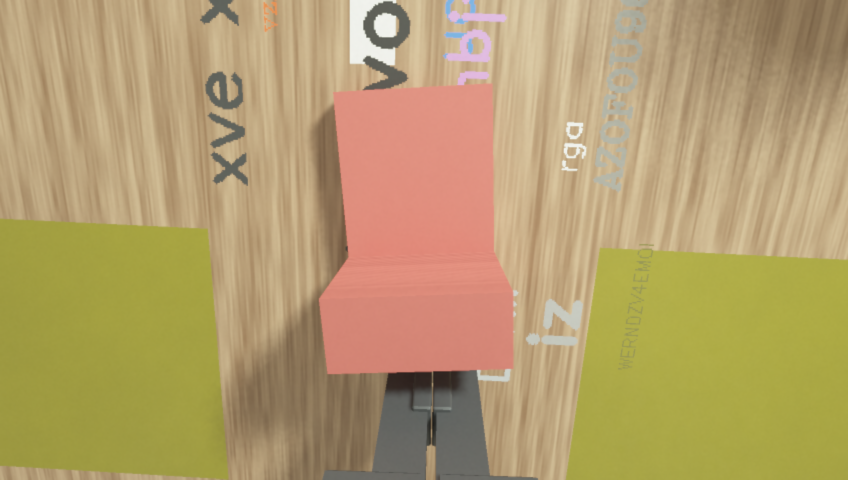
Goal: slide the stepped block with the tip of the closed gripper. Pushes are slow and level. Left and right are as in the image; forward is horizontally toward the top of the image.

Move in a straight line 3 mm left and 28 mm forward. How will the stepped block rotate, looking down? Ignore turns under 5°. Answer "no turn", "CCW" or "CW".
no turn

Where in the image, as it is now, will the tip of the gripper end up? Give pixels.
(425, 284)

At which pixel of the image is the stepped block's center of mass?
(419, 255)

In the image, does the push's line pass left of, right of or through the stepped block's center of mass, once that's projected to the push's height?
Through it
